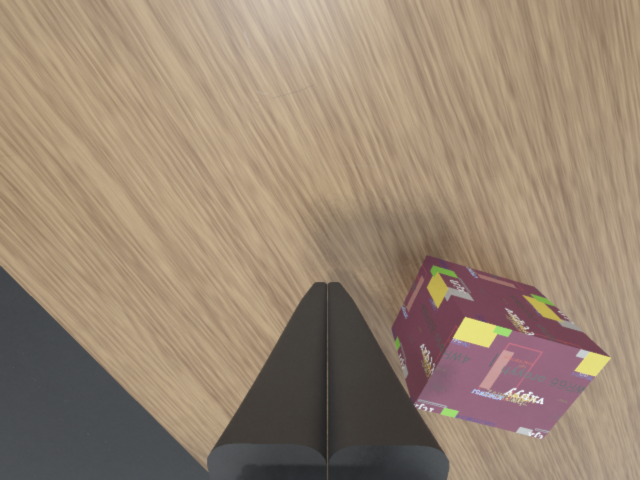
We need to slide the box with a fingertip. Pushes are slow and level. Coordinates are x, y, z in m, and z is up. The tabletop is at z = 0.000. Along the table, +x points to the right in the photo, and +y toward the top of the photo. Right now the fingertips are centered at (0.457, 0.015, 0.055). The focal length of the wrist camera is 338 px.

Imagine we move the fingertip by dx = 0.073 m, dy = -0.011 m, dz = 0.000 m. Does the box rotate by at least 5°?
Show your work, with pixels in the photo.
The push goes from (327, 296) to (476, 316).
In the photo, it goes mostly right.
The center of mass is at (480, 340). Projected to the push's height, it's at (498, 369).
The push's line passes above the center of mass.
Pushing right, above the center of mass, turns it clockwise.
Answer: Yes
